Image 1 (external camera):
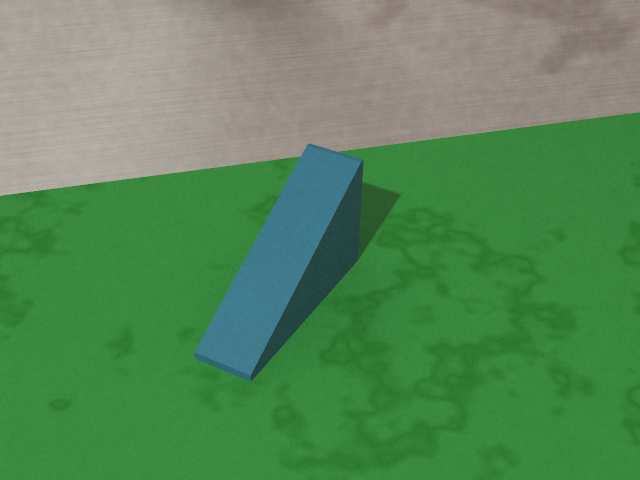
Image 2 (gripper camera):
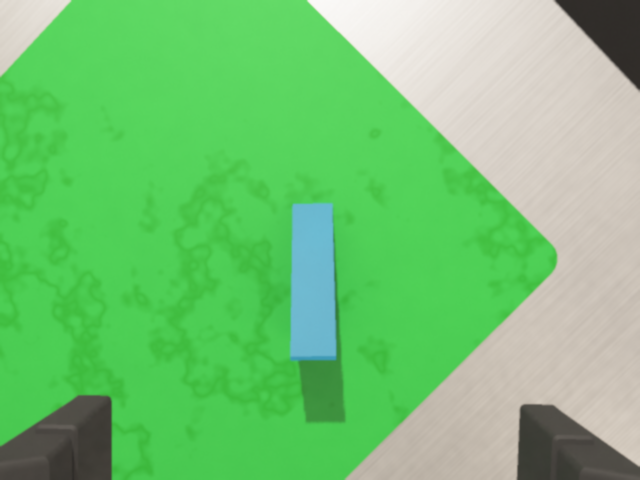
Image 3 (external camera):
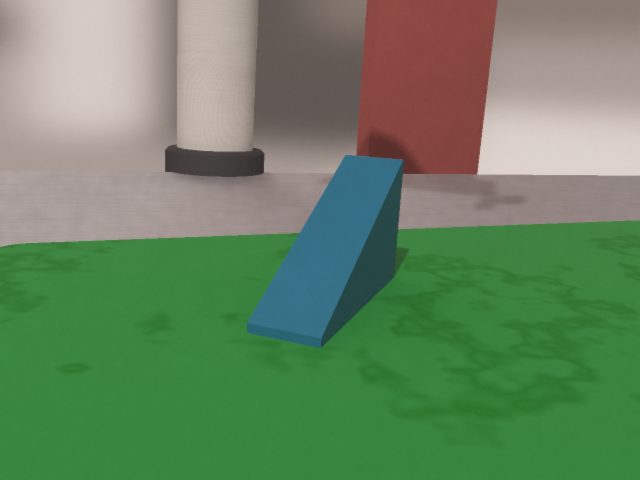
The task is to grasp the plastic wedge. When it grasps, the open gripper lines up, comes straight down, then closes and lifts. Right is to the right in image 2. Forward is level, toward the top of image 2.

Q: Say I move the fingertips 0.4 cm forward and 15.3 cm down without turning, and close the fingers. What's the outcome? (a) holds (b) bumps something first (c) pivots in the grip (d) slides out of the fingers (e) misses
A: e

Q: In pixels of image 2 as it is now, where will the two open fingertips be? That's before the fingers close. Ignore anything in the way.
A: [236, 303] and [400, 306]

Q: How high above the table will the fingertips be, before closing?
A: 4.3 cm

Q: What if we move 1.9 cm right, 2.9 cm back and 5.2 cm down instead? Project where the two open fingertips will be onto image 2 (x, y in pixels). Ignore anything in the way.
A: [243, 464] and [511, 469]

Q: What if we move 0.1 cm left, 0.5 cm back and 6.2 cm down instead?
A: [186, 379] and [440, 384]
